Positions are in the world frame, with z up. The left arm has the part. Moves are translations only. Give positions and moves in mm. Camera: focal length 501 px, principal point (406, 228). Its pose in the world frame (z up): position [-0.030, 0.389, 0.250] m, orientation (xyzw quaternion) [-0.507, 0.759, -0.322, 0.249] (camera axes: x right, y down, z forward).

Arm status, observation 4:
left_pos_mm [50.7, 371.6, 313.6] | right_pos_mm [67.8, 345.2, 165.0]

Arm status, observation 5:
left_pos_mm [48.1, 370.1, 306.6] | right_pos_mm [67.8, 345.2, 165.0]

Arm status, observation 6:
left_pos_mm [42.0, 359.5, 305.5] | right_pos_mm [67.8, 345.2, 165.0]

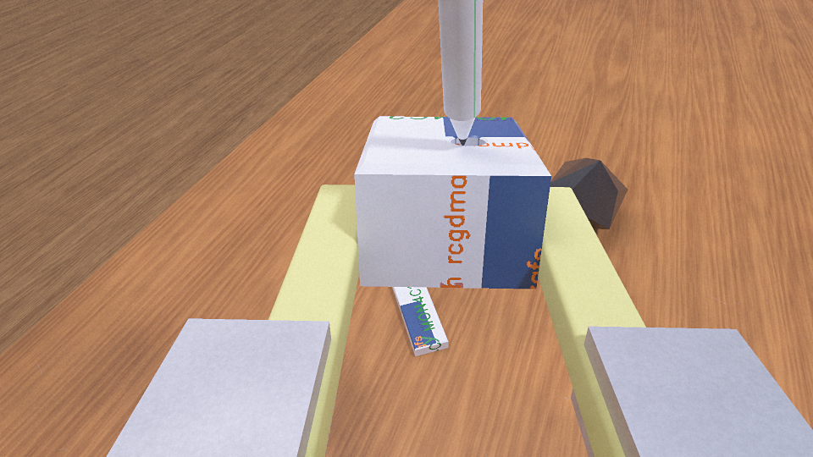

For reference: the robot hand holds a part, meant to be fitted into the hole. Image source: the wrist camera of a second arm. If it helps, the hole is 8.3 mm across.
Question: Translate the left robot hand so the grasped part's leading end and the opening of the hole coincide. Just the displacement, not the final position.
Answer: [3.6, -3.2, -1.9]
